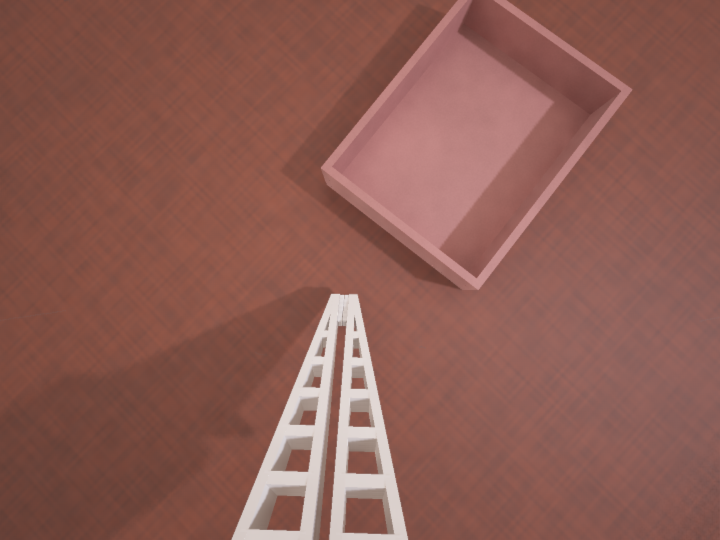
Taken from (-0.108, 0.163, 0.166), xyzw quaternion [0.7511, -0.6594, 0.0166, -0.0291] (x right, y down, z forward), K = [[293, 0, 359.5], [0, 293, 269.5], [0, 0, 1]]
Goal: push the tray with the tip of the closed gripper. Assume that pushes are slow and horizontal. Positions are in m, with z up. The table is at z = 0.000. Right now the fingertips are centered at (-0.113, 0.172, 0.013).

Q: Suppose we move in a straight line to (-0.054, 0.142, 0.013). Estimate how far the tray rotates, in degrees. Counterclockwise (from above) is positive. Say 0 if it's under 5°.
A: 0
